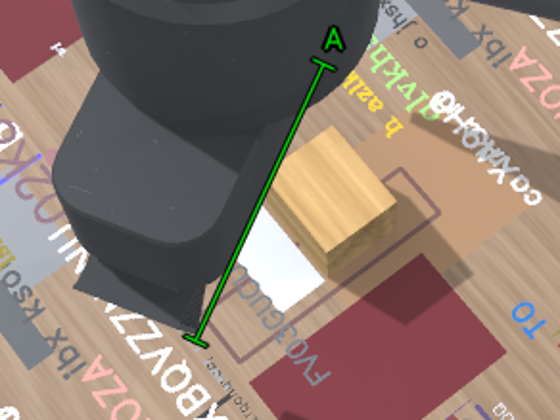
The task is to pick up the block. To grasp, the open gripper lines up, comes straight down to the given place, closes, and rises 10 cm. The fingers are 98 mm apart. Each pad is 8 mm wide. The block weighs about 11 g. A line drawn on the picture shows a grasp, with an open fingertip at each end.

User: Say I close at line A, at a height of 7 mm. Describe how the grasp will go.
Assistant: A finger catches its edge, and pushes it aside.
